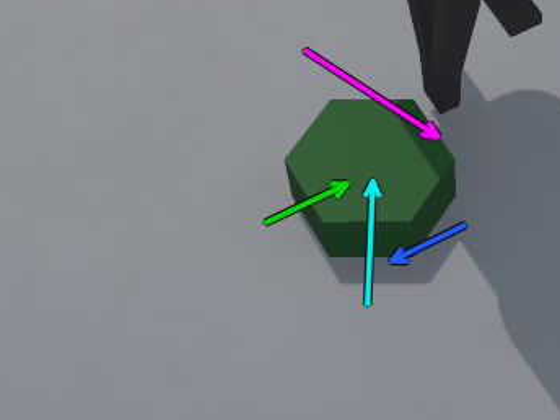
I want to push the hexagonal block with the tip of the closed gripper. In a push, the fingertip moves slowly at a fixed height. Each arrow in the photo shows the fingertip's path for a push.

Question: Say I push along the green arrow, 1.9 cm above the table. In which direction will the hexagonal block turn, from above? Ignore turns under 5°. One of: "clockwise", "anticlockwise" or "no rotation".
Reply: no rotation
